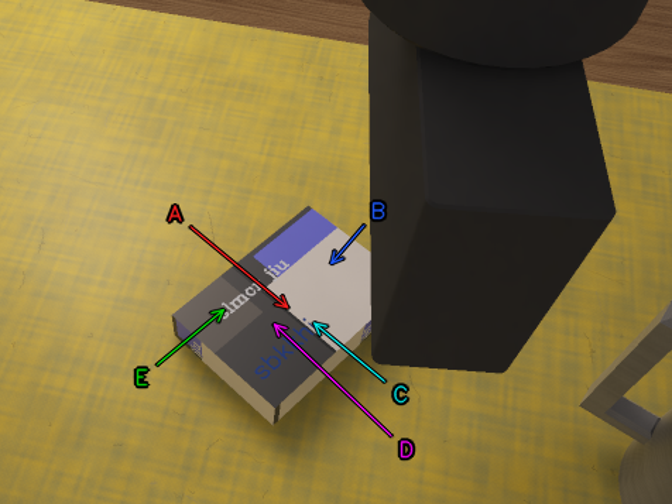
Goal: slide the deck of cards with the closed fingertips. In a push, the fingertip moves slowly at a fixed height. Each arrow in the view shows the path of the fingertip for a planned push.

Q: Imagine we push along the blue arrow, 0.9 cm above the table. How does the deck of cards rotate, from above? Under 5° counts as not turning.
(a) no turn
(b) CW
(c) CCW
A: a
